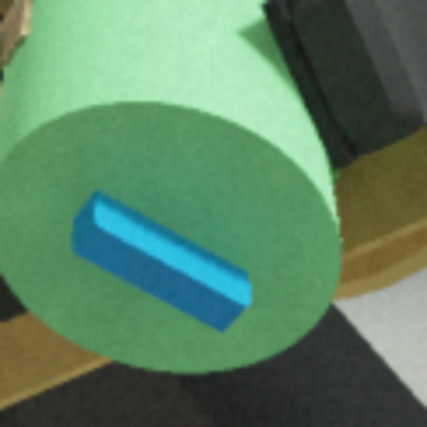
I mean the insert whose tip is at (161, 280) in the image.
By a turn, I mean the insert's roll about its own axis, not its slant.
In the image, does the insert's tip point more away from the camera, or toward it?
Toward

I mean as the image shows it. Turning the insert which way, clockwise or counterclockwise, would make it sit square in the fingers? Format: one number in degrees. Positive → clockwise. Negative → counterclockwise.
28
